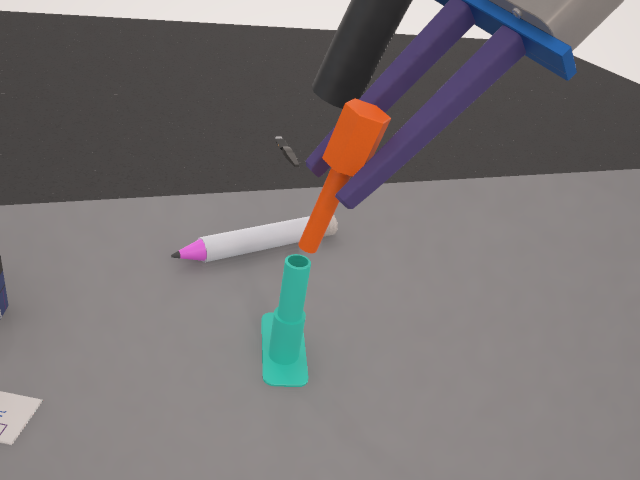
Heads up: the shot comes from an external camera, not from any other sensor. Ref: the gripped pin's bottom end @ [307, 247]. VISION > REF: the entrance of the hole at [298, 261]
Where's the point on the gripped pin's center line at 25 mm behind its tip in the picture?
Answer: [324, 208]

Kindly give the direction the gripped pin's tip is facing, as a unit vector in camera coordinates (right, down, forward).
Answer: [-0.36, 0.78, 0.51]

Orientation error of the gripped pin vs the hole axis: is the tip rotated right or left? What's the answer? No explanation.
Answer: Left

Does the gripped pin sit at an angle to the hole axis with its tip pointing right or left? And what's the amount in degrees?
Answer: 13° left

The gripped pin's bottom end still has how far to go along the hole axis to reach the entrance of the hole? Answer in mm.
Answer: 9.8 mm

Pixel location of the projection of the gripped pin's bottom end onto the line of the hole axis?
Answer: [300, 245]

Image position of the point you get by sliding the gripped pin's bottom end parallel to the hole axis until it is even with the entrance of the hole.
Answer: [305, 262]

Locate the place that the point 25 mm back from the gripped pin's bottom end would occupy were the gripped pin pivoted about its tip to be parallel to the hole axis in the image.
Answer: [314, 205]

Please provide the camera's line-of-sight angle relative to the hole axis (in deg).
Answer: 56
